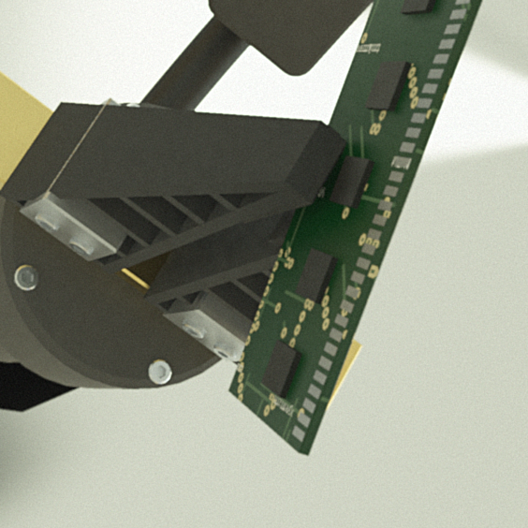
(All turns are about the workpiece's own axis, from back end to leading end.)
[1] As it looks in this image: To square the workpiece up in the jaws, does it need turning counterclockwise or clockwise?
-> Clockwise
